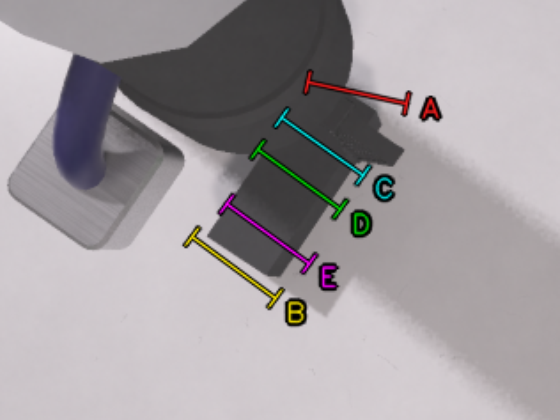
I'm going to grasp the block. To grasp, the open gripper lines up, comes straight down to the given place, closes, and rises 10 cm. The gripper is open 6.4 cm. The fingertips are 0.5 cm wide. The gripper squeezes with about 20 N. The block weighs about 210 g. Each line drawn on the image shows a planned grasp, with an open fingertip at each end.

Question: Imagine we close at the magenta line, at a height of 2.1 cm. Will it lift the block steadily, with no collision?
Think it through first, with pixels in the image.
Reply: Open fingertips: (226, 204) and (309, 263)
Way in: clear.
The fingers overlap it by 2.5 cm from their tips.
Width at the pads: 4.2 cm
Once gripped, the pads press on it head-on.
Weight: about 210 g
Center of mass: (298, 178), 3.9 cm horizontally from the middle of where it's gripped
The pads can hold that.
Answer: Yes.
